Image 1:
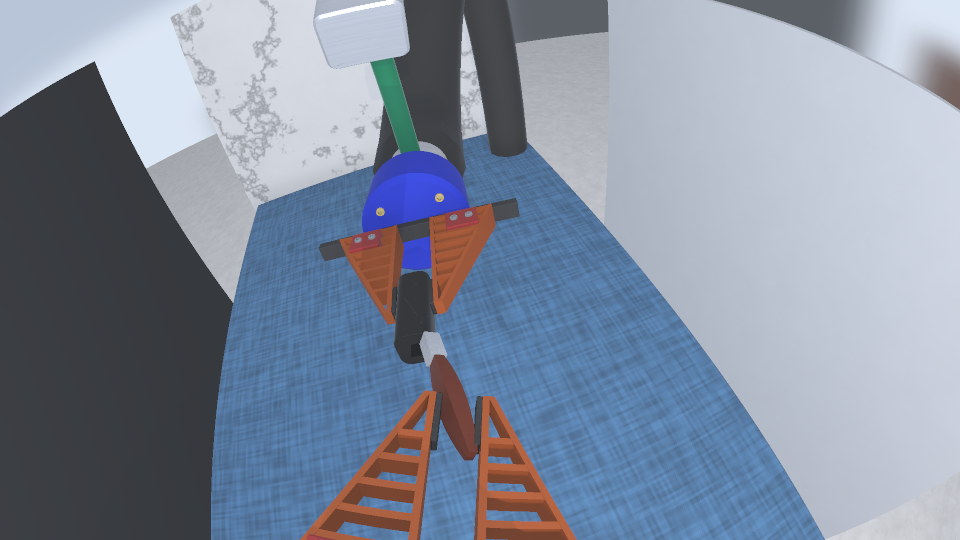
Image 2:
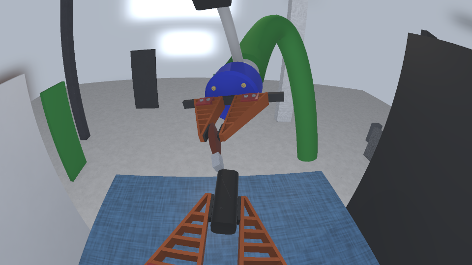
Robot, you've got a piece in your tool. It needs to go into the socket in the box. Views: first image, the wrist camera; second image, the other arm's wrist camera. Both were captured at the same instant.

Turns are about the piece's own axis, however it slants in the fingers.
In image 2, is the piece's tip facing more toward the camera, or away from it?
toward

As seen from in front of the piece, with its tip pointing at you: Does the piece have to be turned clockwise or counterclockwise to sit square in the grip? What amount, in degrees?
15.9 deg clockwise

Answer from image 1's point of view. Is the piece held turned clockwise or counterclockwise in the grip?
clockwise

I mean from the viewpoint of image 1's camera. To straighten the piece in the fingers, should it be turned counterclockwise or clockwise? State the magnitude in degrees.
15.9 deg counterclockwise

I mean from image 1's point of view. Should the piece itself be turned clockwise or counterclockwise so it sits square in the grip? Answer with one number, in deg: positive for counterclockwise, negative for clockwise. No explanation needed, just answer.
15.9
